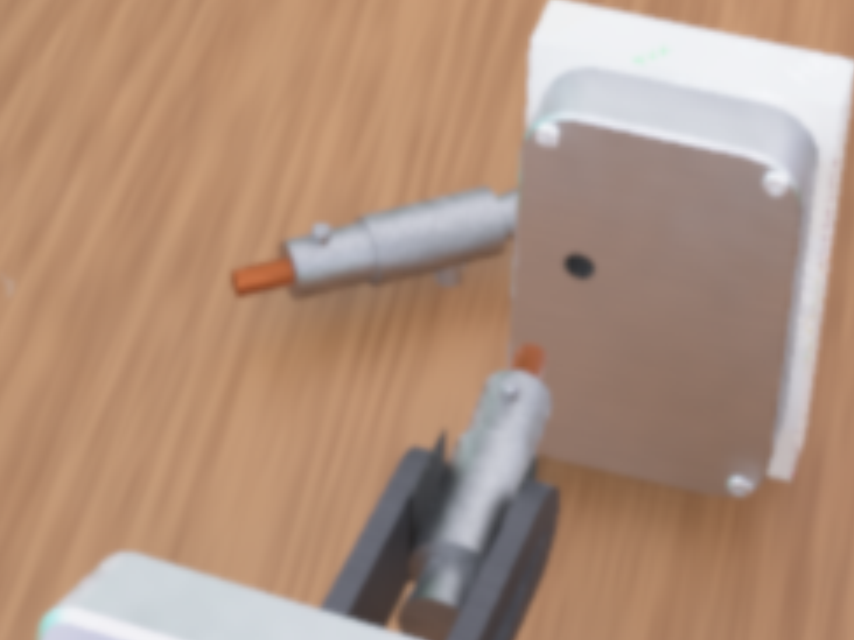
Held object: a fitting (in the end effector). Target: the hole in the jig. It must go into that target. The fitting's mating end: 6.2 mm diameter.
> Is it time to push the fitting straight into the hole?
Not yet. Tilt the fitting's rear end 2 degrees further from the camera, pivoting on its tip. Move the fitting 1.9 mm to the right. Then push it straight in.
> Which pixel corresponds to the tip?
[531, 355]
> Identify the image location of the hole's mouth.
[579, 266]
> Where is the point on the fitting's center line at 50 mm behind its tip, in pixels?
[466, 535]
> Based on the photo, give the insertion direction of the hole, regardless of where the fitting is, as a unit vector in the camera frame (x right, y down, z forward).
[0.25, -0.56, 0.79]
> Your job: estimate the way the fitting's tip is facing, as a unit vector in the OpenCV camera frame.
[0.21, -0.54, 0.81]
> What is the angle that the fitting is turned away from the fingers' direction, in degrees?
9 degrees
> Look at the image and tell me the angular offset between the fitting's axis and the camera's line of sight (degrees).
43 degrees
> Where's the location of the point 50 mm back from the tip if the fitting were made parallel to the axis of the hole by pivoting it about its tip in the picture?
[456, 538]
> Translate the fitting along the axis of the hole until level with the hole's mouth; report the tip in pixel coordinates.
[569, 264]
